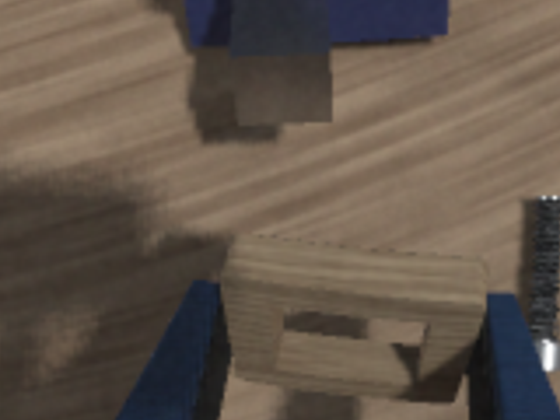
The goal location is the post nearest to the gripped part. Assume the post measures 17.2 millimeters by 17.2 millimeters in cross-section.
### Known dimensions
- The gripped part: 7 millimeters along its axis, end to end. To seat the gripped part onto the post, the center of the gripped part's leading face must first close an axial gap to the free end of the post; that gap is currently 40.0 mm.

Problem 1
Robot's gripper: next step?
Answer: Tilt the gripped part's back end 11° to the right, pivoting on its leading end. Roll it 2° anticlockwise, as seen from its back end. Move the gripped part 10.2 mm to the left and 7.5 mm toward the viewer. Then push it straight on.
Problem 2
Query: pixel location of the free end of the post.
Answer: [282, 91]
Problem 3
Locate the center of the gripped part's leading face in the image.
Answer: [354, 307]
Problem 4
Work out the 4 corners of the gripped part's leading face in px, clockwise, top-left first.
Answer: [231, 229], [489, 256], [456, 365], [245, 341]
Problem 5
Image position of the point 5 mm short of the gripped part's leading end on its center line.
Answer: [349, 335]
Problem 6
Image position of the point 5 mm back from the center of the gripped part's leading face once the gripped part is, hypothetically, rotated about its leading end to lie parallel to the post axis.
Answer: [356, 335]
